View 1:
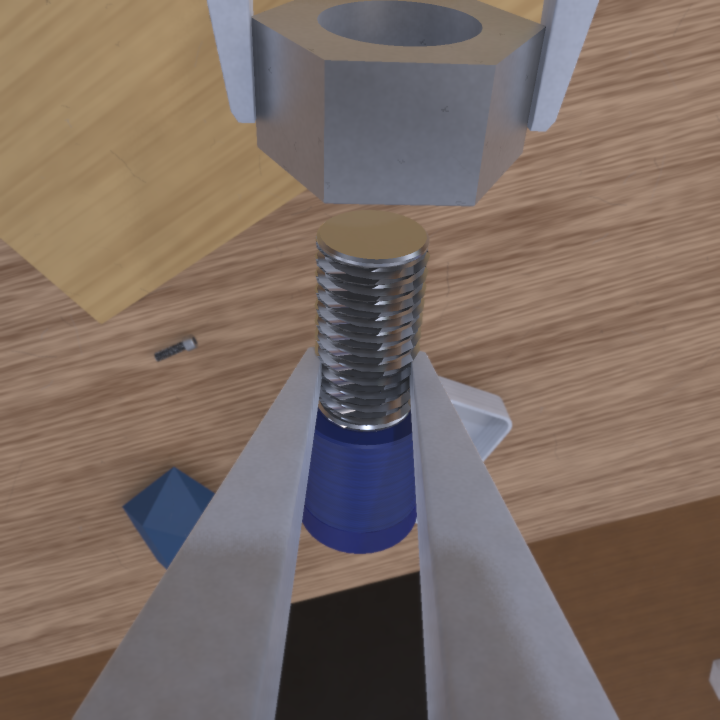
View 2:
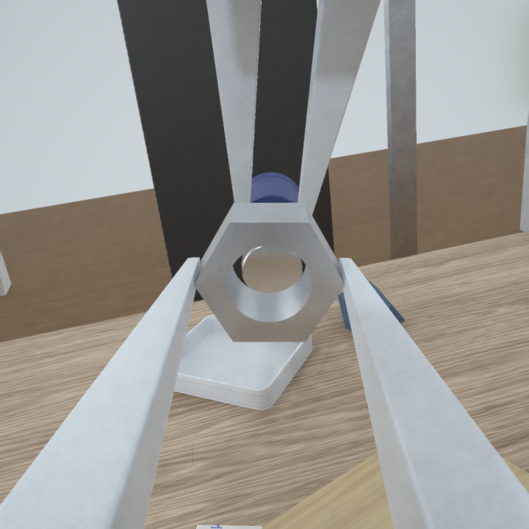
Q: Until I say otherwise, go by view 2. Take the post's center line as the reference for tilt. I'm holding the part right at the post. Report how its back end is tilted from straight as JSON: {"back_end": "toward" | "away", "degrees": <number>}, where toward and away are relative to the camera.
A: {"back_end": "toward", "degrees": 3}

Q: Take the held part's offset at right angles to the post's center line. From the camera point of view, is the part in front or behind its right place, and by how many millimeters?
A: In front, 15.6 mm

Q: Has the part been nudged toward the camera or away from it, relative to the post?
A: Toward it

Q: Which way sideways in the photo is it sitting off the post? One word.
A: left
